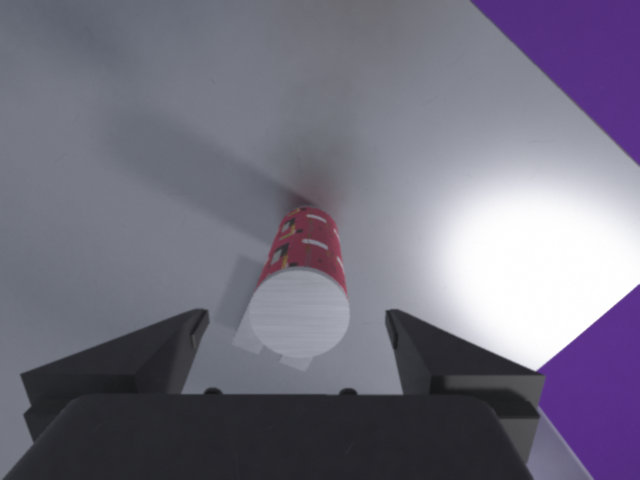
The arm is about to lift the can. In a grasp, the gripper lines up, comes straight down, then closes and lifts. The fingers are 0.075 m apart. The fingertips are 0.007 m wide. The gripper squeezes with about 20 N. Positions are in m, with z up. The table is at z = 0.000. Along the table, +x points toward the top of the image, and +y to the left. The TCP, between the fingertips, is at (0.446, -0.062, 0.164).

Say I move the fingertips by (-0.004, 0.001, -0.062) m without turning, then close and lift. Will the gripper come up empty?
No.
